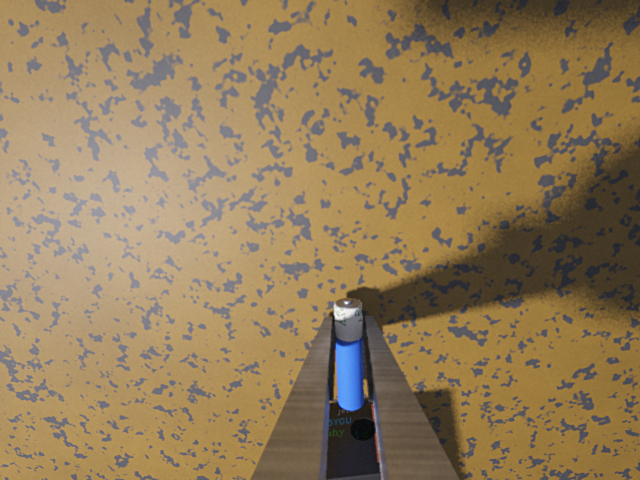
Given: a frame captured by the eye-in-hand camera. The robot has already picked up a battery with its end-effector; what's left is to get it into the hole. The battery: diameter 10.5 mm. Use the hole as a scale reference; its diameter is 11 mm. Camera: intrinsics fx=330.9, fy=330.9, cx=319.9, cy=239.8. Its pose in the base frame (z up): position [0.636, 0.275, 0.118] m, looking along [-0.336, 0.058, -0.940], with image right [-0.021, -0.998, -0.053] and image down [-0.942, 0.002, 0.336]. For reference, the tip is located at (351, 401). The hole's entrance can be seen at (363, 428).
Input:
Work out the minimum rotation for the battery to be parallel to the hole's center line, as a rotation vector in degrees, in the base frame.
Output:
[1, -6, 10]
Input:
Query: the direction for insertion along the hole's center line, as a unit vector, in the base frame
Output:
[-0.98, -0.21, 0.00]
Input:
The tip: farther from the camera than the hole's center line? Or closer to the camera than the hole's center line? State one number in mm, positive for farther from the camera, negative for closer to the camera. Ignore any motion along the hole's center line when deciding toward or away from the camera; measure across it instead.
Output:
4.5
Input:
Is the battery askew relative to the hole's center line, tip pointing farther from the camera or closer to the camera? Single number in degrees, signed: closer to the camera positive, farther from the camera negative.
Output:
4.0
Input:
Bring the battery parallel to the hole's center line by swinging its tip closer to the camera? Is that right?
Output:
no
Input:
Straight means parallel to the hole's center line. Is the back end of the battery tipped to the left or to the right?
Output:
right
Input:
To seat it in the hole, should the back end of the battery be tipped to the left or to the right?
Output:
left
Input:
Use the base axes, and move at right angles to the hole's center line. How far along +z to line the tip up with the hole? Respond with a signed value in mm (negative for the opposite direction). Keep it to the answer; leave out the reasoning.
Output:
4.1
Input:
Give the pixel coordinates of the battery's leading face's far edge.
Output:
(348, 393)
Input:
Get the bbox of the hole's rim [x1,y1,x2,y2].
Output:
[350, 417, 376, 440]
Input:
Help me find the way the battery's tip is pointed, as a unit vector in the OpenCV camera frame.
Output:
[0.05, 0.97, 0.24]
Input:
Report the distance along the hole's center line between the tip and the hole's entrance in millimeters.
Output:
10.6 mm
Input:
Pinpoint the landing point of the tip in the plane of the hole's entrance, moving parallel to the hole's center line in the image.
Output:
(356, 420)
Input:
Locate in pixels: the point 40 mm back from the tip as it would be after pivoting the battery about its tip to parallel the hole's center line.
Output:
(329, 319)
